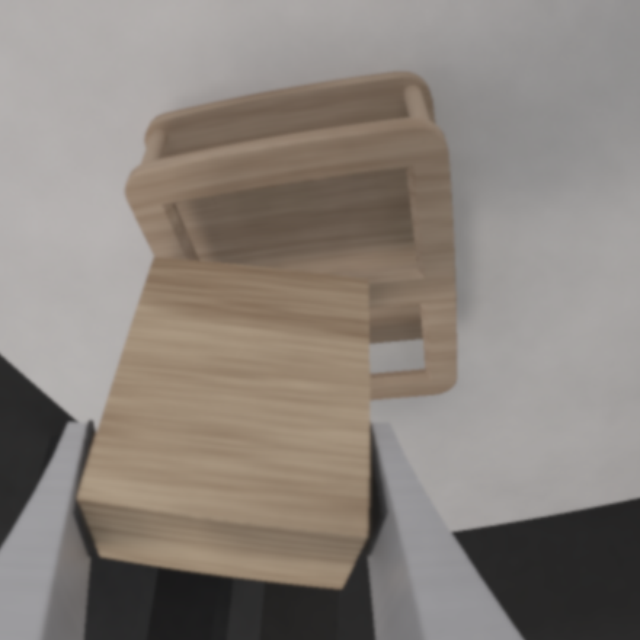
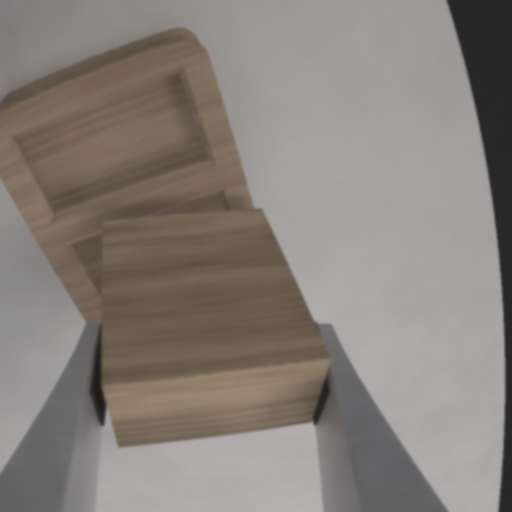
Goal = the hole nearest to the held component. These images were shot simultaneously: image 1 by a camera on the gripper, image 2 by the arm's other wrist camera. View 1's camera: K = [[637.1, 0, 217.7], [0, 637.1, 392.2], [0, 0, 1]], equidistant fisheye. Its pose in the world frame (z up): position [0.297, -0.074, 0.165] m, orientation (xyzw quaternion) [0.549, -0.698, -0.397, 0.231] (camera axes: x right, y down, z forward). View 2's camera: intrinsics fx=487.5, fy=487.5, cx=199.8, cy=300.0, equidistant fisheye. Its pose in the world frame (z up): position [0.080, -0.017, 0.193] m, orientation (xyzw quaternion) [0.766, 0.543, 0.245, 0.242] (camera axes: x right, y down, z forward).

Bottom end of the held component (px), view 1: (257, 305)
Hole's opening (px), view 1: (299, 240)
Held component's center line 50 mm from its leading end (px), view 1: (233, 461)
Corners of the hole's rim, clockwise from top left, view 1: (171, 208), (407, 173), (418, 273), (210, 297)
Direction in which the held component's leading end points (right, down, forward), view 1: [0.15, -0.78, 0.60]
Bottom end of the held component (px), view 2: (184, 246)
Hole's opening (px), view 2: (157, 256)
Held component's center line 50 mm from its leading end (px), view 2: (205, 347)
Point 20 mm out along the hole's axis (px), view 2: (160, 286)
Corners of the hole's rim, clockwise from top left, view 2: (68, 246), (220, 195), (242, 265), (104, 309)
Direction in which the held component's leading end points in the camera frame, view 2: [-0.15, -0.66, 0.74]
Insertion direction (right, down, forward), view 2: [-0.11, -0.64, 0.76]
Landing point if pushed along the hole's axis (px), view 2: (181, 227)
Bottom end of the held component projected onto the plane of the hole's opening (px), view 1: (261, 270)
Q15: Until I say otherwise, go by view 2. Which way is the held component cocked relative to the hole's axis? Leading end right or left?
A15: Left
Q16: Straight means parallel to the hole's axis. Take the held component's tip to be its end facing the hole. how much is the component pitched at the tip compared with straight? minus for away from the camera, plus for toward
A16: +2.2°
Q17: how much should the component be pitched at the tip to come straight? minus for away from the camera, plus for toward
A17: -2.2°
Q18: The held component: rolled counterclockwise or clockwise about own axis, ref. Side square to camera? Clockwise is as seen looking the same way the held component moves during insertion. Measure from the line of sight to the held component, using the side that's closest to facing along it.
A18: Clockwise
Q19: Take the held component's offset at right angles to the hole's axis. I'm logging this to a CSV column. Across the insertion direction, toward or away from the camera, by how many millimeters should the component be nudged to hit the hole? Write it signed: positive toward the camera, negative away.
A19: -12.3
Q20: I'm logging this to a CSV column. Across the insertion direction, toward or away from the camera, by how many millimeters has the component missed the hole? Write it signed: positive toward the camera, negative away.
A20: 12.3
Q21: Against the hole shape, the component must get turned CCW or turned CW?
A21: CCW
